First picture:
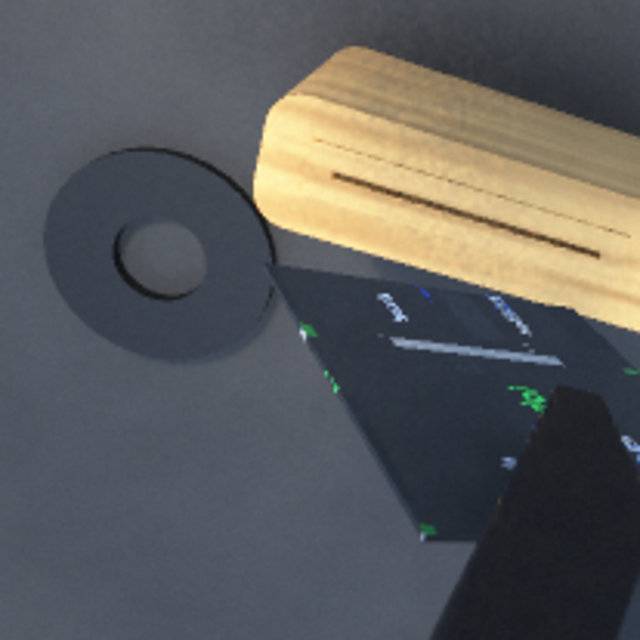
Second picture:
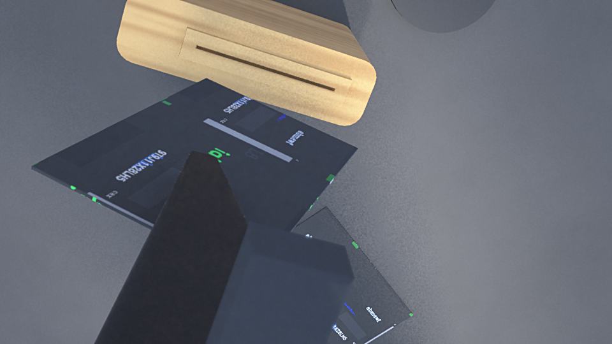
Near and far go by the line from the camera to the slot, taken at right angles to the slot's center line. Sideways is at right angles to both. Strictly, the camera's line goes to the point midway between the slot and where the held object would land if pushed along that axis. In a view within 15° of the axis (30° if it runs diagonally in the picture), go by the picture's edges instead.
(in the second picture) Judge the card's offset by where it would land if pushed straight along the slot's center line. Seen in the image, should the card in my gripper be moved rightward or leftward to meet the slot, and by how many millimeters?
Leftward, 1.9 mm

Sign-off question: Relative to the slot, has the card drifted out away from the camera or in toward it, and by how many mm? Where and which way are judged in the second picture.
Out away from the camera, 0.9 mm

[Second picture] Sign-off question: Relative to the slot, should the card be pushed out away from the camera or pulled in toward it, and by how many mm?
In toward the camera, 0.9 mm

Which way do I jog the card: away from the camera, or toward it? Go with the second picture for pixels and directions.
toward

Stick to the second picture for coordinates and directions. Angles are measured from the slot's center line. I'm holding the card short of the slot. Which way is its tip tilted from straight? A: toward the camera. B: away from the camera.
B

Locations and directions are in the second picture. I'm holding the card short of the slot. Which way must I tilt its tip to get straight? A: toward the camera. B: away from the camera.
A

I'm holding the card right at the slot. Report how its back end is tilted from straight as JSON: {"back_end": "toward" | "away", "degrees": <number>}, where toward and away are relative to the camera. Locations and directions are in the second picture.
{"back_end": "toward", "degrees": 8}

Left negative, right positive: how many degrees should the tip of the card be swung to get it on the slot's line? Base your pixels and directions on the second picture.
-23°

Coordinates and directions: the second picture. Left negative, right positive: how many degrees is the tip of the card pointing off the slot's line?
23°
